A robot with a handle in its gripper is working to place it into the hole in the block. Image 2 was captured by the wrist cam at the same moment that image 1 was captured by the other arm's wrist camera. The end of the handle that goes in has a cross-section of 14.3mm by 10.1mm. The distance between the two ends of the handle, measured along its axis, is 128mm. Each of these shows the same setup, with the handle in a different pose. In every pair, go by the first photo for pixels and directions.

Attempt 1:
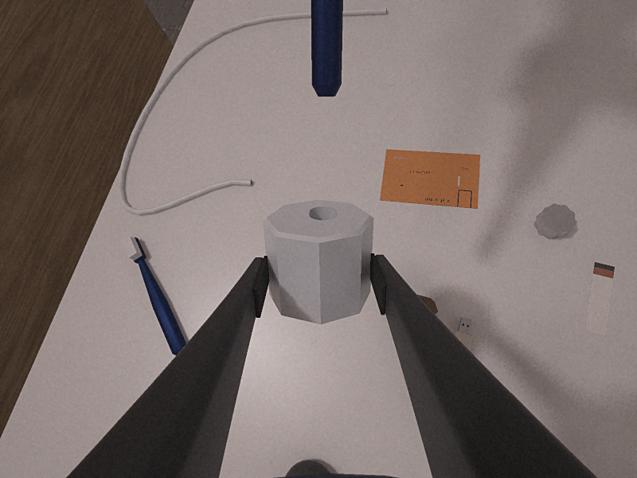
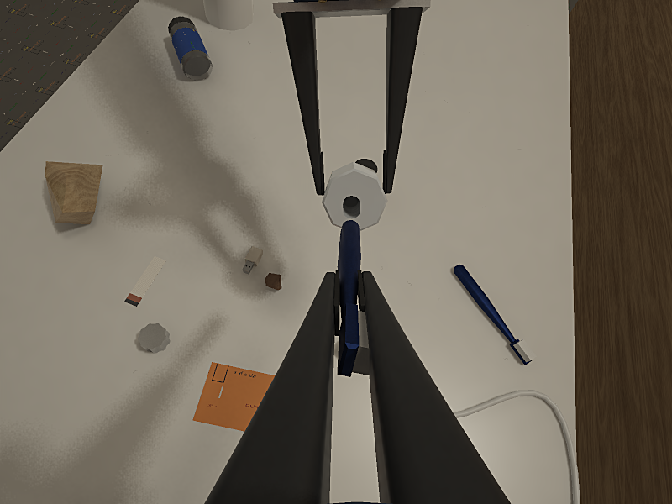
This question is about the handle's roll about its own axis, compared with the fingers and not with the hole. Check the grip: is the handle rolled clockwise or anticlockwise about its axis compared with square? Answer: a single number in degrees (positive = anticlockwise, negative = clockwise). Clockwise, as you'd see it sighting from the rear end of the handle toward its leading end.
-13.6

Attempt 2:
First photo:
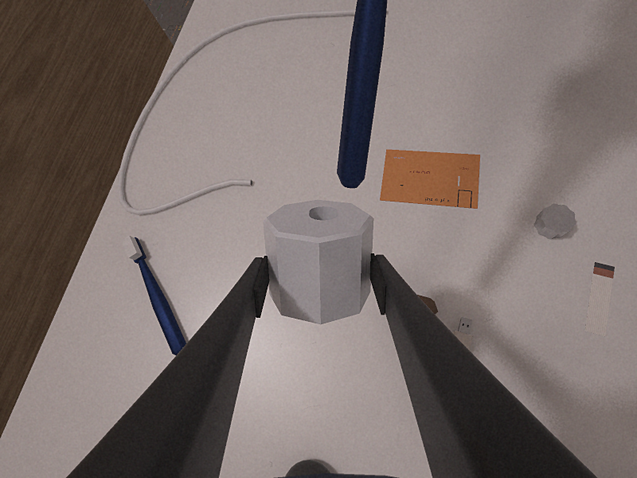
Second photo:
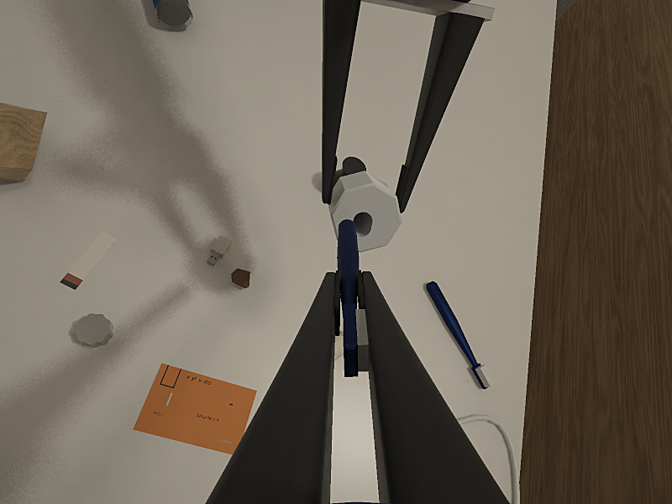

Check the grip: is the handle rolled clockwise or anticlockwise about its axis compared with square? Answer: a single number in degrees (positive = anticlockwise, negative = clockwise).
+0.3
